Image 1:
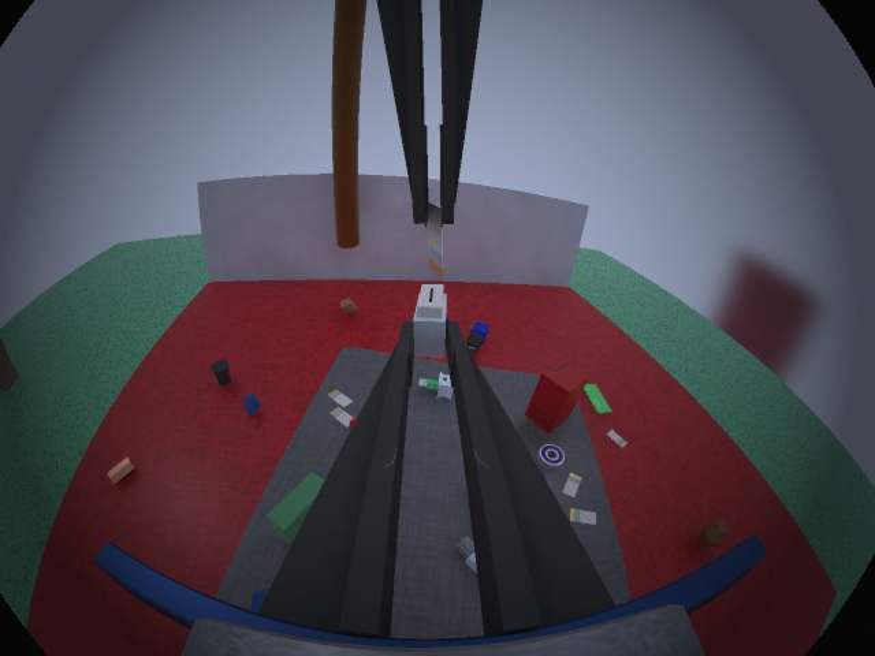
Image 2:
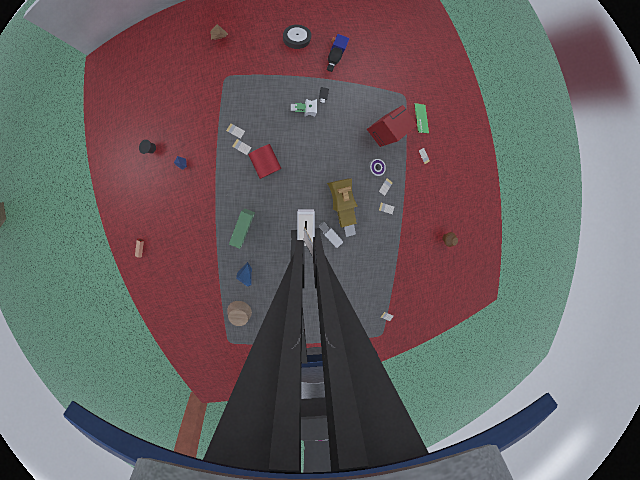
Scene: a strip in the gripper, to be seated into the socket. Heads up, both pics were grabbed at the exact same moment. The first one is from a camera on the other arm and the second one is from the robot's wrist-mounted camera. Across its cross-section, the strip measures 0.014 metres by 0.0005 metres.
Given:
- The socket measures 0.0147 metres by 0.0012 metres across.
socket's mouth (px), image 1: (431, 294)
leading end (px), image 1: (435, 271)
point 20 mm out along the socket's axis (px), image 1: (430, 250)
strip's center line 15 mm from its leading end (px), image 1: (435, 237)
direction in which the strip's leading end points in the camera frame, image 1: [0.02, 0.82, 0.58]
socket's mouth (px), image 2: (305, 230)
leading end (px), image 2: (308, 235)
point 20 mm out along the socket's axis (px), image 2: (306, 236)
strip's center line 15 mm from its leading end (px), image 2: (308, 242)
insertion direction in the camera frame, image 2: [-0.03, -0.22, 0.98]
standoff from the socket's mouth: 11.1 mm
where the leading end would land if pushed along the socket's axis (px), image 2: (308, 231)
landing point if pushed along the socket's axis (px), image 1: (435, 295)
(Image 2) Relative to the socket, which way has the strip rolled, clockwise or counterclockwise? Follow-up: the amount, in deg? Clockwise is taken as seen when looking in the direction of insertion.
27° counterclockwise
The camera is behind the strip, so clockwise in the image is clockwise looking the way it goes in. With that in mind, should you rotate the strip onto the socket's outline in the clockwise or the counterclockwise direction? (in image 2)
Rotate it in the clockwise direction.
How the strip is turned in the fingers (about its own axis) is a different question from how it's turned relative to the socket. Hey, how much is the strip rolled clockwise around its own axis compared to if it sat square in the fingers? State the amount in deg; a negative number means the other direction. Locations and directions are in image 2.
-27
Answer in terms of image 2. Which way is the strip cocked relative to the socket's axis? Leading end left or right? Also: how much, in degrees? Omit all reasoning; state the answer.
0°
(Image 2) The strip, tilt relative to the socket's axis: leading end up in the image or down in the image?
up
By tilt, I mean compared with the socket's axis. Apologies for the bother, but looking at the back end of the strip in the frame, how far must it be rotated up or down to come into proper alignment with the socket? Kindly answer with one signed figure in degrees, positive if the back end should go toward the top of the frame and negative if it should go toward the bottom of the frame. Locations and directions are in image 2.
+6°
